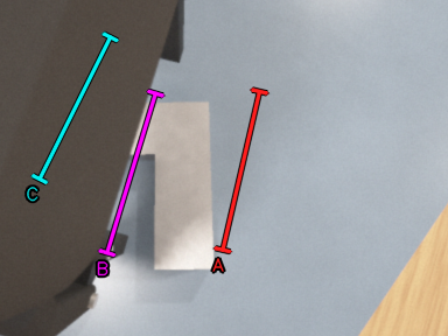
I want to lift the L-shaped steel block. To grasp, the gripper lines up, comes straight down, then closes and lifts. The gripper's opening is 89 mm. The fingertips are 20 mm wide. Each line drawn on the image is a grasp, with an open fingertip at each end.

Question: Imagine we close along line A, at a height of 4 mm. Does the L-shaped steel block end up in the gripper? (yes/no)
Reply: no
